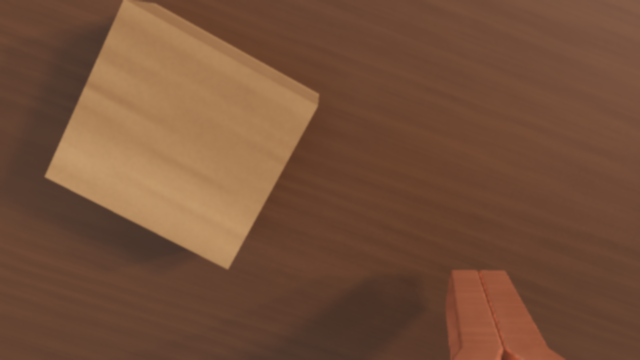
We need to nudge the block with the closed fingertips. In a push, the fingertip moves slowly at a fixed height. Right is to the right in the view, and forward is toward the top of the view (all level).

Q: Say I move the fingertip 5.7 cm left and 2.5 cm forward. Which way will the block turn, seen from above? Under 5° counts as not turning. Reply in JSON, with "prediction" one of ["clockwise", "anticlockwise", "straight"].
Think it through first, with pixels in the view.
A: The push goes from [474, 289] to [174, 162].
In the view, it goes mostly left.
The center of mass is at [190, 132]. Projected to the push's height, it's at [184, 137].
The push's line passes below the center of mass.
Pushing left, below the center of mass, turns it clockwise.
Answer: {"prediction": "clockwise"}
